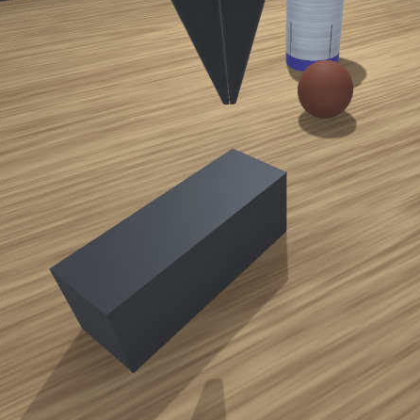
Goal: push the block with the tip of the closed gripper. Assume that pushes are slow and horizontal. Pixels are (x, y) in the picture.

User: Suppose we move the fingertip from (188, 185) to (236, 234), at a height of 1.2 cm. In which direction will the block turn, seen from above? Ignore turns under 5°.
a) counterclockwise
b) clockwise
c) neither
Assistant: b
